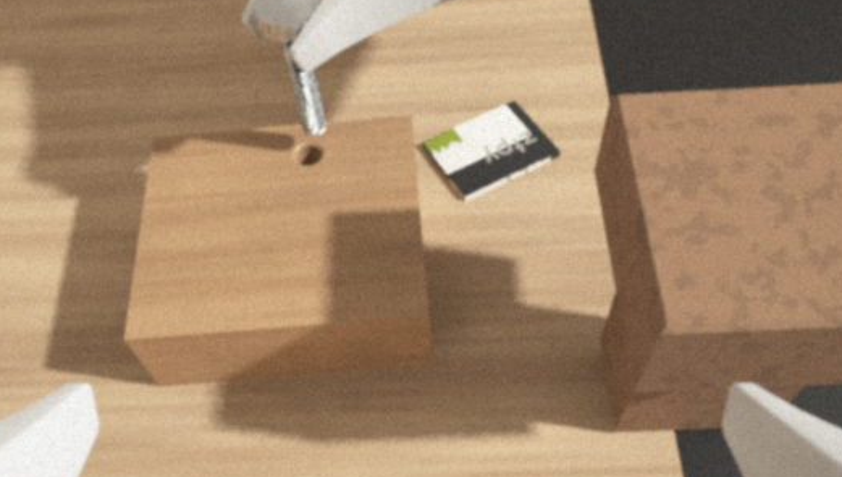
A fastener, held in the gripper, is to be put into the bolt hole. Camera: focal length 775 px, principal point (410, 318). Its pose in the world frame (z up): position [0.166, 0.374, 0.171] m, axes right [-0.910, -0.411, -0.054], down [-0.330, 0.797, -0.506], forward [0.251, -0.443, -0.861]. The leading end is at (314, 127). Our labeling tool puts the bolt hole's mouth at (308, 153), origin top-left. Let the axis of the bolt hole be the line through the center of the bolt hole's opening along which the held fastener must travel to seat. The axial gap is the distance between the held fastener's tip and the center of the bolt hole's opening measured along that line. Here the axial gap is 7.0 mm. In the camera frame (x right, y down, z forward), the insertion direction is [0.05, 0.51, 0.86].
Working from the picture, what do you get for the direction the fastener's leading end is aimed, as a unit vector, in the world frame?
[0.00, 0.00, -1.00]

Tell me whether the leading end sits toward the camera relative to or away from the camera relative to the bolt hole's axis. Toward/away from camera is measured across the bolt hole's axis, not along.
away

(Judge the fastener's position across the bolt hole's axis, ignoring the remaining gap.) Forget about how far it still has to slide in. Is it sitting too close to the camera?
No

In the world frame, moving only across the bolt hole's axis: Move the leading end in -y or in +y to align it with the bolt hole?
+y

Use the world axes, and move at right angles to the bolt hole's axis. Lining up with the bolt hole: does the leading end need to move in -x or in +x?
+x

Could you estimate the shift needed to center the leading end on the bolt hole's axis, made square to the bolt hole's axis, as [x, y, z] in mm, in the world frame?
[1.5, 3.0, 0.0]

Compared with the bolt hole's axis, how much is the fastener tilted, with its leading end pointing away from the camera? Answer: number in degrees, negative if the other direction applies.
0
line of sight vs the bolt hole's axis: 44 degrees
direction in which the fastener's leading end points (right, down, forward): [0.05, 0.51, 0.86]
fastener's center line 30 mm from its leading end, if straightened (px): (292, 26)
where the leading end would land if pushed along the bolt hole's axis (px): (318, 147)
